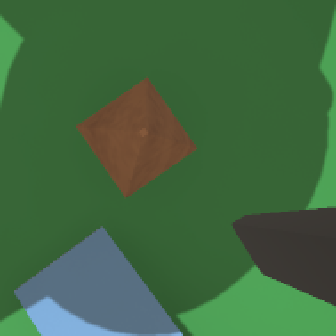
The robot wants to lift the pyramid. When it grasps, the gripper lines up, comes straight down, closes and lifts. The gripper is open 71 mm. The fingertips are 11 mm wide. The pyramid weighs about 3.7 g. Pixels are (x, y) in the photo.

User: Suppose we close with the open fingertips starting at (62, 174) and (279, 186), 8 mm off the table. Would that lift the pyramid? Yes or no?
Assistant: No
